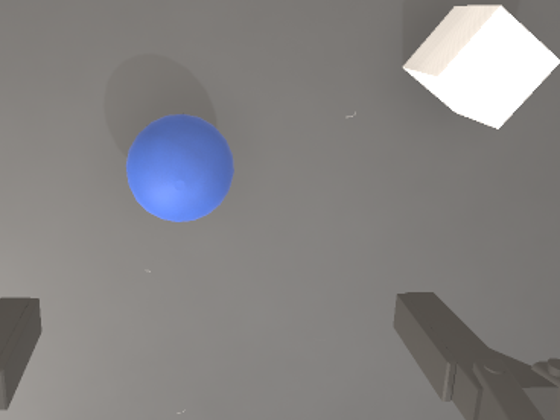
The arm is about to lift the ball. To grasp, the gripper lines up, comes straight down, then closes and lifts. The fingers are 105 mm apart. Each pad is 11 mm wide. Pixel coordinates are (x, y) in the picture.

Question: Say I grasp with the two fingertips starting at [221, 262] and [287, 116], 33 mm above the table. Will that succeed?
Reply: No.
